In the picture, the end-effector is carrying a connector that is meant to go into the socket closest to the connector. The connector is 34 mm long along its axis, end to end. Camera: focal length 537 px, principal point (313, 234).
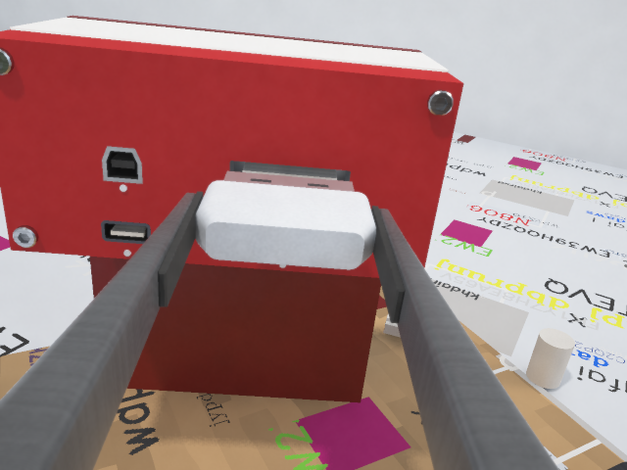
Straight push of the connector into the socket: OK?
Yes. It's lined up and straight, so guide it straight in.
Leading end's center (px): (289, 189)
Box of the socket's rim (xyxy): [229, 160, 350, 197]
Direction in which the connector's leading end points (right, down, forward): [-0.02, -0.43, 0.90]
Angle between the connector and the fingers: 0°
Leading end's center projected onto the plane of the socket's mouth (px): (289, 179)
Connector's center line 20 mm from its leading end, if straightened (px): (286, 219)
